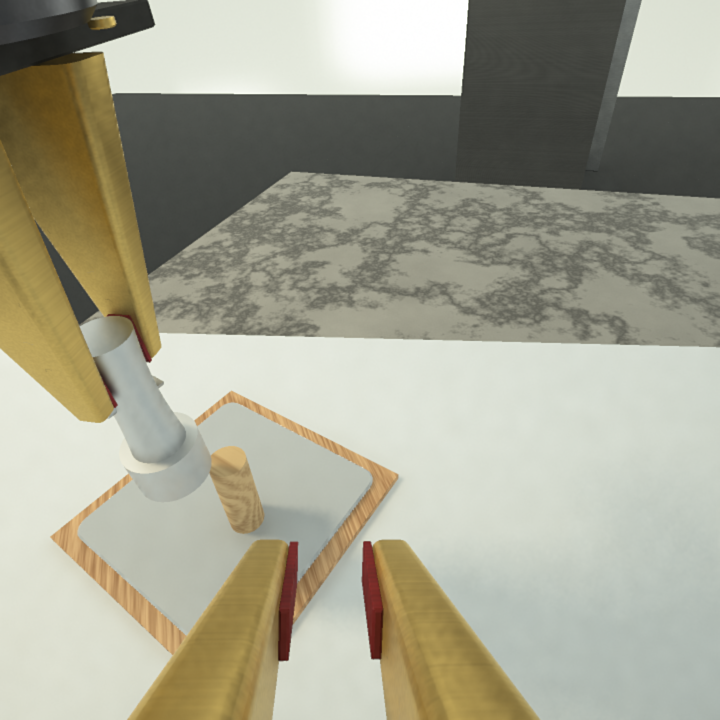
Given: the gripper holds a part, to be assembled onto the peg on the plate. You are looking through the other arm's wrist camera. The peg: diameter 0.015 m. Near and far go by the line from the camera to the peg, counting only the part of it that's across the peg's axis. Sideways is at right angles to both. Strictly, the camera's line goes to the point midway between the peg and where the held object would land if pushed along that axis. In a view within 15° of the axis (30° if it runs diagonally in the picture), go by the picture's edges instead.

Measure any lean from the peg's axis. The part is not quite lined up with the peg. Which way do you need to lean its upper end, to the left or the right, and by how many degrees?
To the right, 2°
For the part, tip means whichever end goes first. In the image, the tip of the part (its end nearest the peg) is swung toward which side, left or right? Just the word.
right
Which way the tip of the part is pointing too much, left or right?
It points too much to the right.
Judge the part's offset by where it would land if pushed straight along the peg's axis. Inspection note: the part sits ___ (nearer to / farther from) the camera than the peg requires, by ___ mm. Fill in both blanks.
Nearer to, 4.1 mm
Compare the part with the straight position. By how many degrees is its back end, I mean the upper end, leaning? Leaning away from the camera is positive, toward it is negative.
-2°
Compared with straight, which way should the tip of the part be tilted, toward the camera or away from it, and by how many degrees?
Toward the camera, 2°
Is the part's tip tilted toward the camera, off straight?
No.
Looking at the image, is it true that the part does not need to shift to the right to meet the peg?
No
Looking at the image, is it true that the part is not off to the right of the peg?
Yes
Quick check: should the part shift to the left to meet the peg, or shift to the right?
It should shift to the right.
